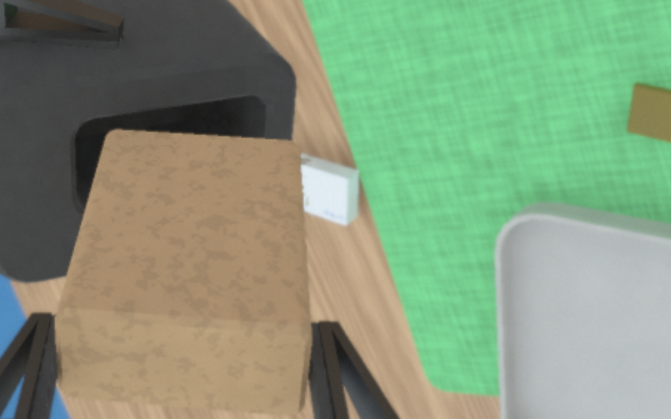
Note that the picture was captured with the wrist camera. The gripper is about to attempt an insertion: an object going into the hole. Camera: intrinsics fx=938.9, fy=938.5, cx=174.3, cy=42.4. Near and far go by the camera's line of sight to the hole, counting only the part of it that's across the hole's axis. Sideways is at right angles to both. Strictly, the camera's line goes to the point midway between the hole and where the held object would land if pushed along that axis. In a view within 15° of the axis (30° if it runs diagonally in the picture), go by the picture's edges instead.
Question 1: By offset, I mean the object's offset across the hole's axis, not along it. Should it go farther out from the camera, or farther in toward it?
Farther out from the camera, 1 mm.
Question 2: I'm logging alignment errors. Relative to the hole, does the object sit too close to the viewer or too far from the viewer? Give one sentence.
It sits too close to the viewer.
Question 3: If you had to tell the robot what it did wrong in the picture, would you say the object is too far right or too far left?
I'd say it's too far right.
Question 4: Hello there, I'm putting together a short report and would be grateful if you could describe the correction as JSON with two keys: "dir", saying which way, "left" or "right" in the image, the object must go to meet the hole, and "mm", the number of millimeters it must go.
{"dir": "left", "mm": 3}
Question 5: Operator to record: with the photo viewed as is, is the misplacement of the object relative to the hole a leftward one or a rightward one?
Rightward
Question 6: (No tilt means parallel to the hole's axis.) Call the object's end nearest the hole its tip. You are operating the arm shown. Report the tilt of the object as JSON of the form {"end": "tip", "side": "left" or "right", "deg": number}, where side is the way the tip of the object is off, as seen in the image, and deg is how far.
{"end": "tip", "side": "right", "deg": 21}
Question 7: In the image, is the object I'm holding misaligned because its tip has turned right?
Yes
